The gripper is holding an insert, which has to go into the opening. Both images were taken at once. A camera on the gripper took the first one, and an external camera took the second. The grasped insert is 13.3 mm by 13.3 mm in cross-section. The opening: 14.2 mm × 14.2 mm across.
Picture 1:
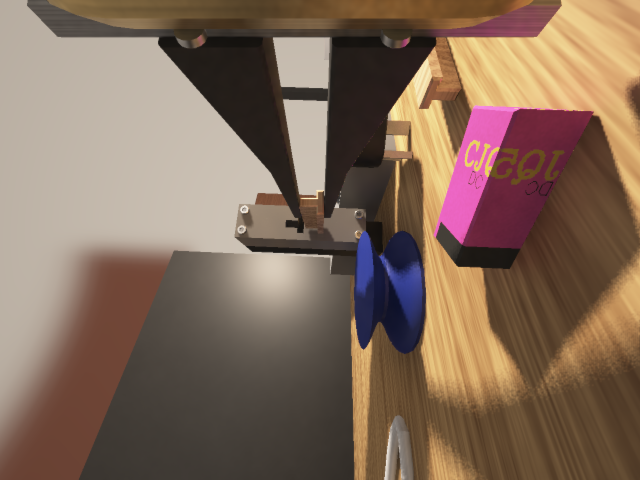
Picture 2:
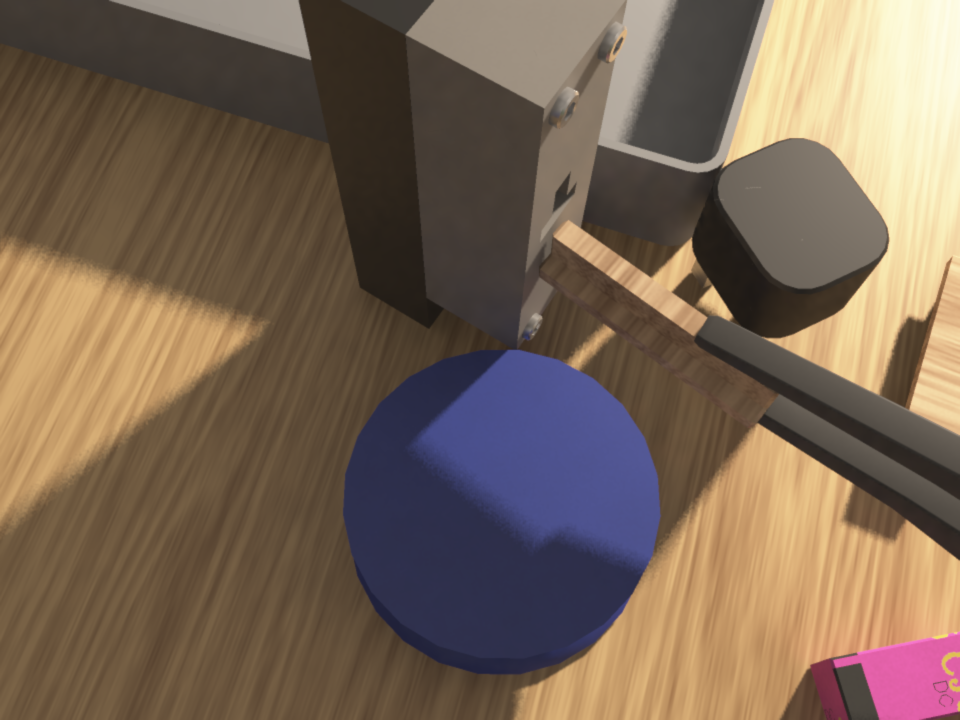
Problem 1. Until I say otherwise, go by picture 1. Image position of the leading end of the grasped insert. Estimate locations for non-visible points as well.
[314, 225]

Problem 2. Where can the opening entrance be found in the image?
[294, 224]

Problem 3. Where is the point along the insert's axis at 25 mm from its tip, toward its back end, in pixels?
[313, 217]

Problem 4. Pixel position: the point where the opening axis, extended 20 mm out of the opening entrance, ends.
[291, 214]

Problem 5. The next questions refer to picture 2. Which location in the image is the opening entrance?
[560, 200]

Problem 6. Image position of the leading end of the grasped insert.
[556, 240]

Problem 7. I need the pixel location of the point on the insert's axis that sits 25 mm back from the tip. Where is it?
[648, 306]

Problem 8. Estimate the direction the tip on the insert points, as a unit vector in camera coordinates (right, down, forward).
[-0.77, -0.59, 0.24]

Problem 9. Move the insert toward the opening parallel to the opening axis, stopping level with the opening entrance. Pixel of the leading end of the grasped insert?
[553, 238]

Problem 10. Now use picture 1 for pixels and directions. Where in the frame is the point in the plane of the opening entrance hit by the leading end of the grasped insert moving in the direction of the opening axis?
[314, 225]

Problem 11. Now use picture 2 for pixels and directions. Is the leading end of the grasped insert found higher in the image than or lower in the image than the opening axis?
lower

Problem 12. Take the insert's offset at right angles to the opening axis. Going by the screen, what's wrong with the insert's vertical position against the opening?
It's low

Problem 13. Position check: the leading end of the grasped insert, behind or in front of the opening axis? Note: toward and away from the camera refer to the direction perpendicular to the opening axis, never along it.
behind

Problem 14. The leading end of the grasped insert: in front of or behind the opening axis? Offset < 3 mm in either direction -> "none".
behind

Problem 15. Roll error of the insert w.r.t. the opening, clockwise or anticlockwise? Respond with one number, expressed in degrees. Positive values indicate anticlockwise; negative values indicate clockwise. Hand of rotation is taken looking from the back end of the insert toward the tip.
+3

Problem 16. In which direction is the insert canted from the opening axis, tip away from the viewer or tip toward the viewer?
away

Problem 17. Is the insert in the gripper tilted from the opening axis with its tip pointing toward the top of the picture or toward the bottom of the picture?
up

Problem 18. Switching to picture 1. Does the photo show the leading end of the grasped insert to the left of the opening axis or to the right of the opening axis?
right

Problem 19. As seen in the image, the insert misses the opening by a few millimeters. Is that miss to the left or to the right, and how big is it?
To the right, 14.7 mm
